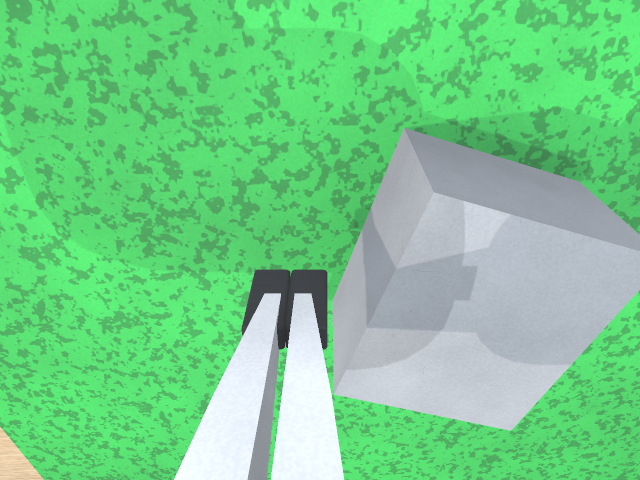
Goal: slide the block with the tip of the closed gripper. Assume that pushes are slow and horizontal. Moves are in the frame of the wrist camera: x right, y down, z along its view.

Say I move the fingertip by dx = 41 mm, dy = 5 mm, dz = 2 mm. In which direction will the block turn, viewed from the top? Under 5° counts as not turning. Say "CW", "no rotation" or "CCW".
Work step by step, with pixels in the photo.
The push goes from [291, 279] to [431, 295].
In the photo, it goes mostly right.
The center of mass is at [459, 285]. Projected to the push's height, it's at [466, 301].
The push's line passes through the center of mass.
Pushing right, through the center of mass, slides it with almost no turn.
Answer: no rotation
